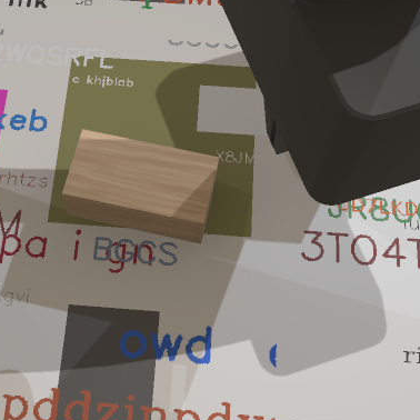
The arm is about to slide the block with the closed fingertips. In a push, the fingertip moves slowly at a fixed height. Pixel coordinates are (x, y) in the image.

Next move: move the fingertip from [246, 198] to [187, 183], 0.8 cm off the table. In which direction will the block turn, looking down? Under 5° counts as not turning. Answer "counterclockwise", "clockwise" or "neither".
counterclockwise

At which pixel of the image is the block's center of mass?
[141, 186]
